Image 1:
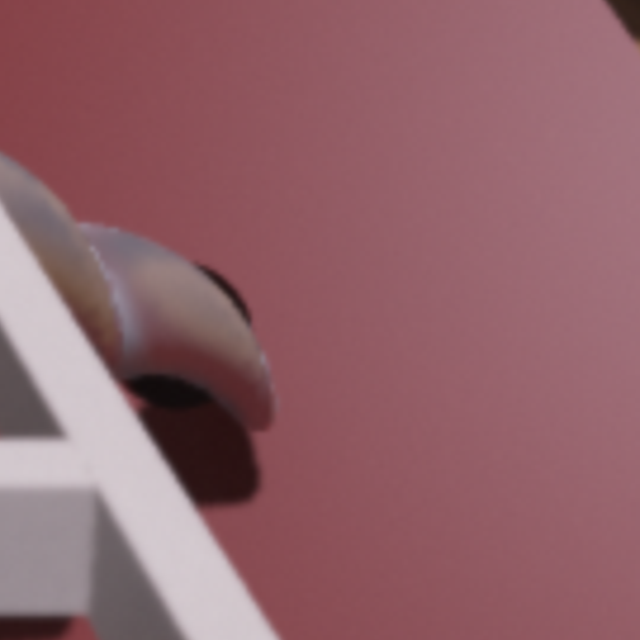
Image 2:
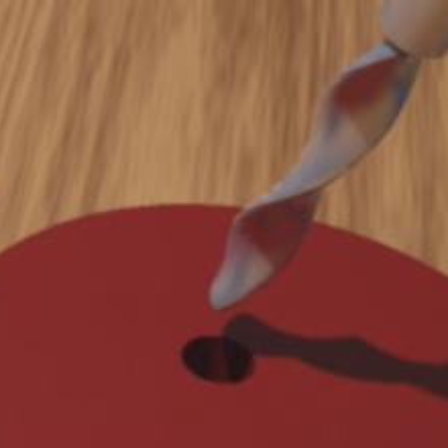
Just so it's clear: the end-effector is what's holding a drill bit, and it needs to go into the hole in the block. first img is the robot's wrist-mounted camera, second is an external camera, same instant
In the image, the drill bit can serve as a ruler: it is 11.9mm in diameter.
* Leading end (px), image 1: (234, 368)
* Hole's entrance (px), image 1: (176, 334)
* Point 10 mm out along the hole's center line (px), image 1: (162, 303)
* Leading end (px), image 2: (226, 288)
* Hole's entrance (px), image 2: (218, 359)
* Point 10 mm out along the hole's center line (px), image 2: (231, 314)
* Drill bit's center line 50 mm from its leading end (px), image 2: (379, 77)
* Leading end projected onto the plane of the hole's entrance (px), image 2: (214, 331)
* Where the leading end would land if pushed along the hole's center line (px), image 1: (245, 395)

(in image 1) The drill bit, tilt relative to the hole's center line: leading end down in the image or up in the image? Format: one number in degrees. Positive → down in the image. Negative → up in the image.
-0.7

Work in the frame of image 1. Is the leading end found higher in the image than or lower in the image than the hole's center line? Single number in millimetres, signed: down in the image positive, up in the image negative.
+5.7

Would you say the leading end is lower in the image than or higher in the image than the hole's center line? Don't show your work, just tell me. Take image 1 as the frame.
Lower

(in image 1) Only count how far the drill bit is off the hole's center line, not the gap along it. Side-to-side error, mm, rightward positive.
5.4 mm

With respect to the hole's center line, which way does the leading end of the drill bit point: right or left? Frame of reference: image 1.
Right

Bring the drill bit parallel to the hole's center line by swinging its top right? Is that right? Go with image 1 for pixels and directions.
Yes

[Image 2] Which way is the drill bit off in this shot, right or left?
It's off to the left.
